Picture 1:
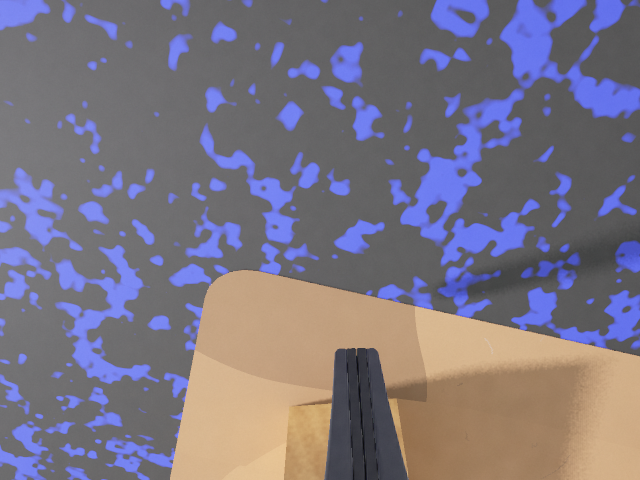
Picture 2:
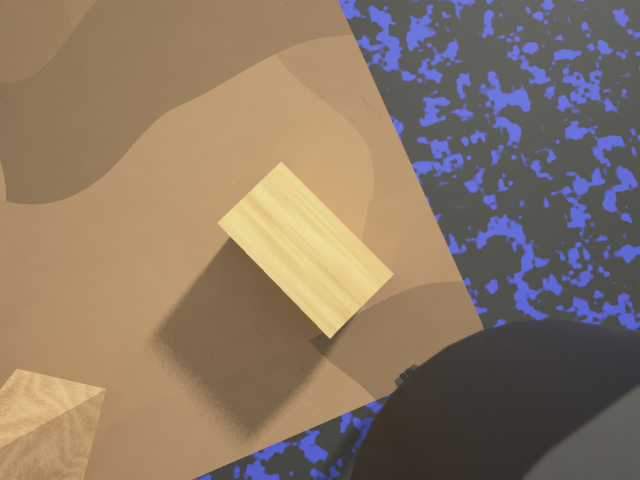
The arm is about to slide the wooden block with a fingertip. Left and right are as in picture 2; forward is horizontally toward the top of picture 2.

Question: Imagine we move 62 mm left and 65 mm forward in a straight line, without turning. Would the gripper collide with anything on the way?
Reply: Yes
